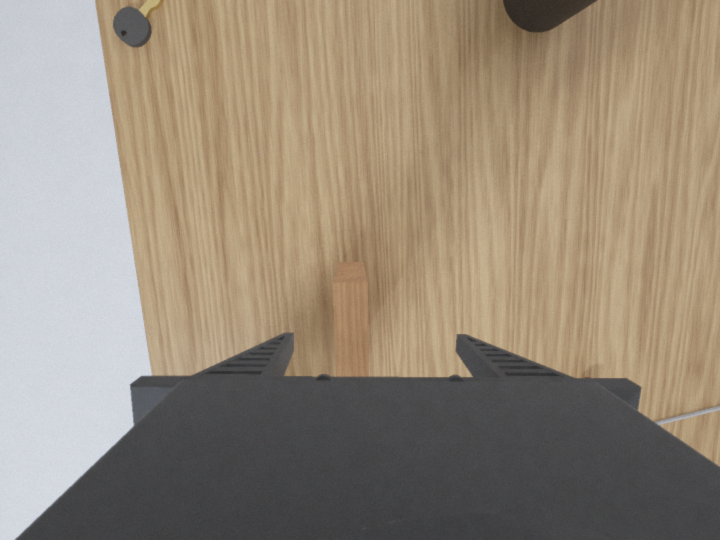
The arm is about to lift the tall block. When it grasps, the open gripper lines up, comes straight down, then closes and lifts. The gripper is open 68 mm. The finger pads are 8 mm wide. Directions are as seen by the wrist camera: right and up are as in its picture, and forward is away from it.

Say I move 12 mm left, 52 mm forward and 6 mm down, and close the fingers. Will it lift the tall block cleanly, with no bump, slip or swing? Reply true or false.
true

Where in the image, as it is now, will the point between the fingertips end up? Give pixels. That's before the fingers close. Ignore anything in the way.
(349, 333)
